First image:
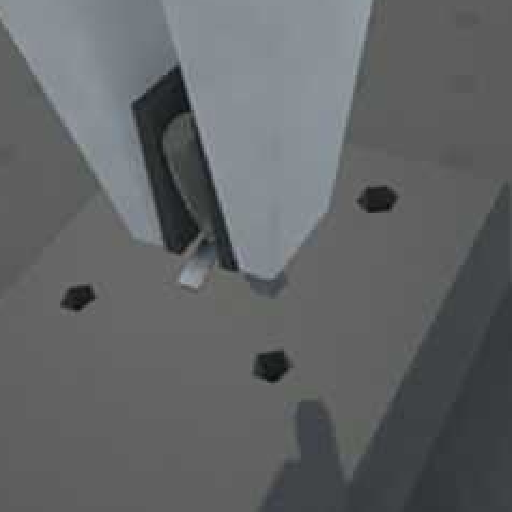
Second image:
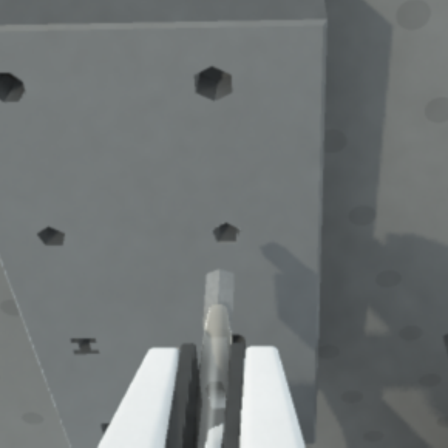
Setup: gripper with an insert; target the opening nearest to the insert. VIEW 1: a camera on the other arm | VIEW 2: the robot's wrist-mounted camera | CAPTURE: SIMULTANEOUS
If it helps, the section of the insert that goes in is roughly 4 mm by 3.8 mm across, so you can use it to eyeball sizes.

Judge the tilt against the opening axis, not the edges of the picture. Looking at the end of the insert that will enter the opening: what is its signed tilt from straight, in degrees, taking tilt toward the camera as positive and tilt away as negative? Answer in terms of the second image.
14°
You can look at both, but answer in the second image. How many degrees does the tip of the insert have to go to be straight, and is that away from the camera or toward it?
14°, away from the camera
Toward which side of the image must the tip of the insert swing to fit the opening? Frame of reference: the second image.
Right
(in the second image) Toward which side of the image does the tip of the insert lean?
Left
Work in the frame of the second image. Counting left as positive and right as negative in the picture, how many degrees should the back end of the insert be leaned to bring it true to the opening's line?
2°
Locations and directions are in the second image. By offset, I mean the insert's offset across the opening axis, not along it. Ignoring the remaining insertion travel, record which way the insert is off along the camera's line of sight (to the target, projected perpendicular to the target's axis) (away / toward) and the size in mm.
Toward, 3.2 mm
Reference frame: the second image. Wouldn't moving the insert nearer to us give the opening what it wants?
No
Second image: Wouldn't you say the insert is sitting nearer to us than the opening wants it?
Yes
